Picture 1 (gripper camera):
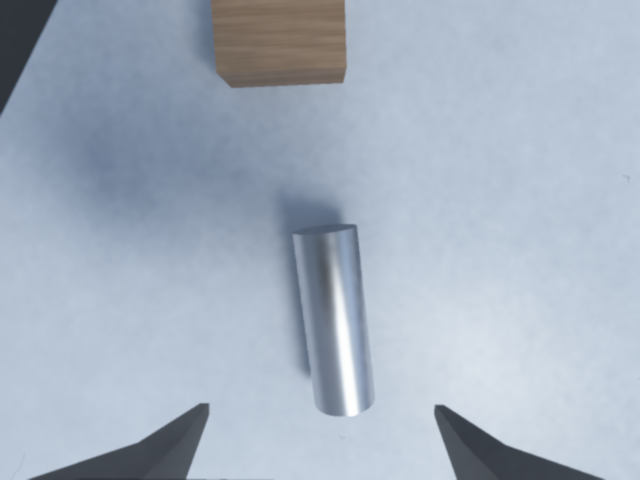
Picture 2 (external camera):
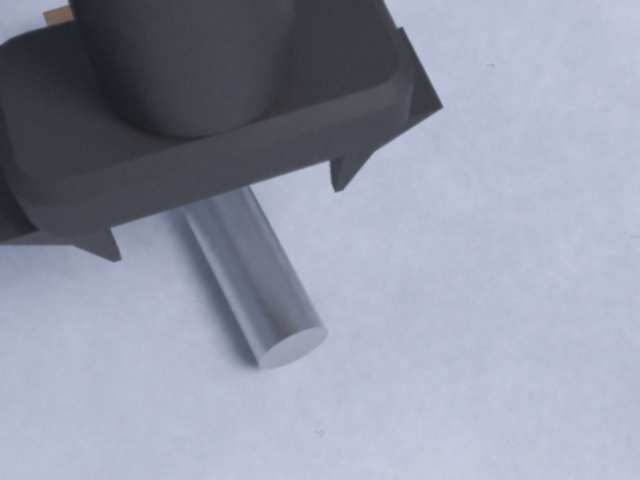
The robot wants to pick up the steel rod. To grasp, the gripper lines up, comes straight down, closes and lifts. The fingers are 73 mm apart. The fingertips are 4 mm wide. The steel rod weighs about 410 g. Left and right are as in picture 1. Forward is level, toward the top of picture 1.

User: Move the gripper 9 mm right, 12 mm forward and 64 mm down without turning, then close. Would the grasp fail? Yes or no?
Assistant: No
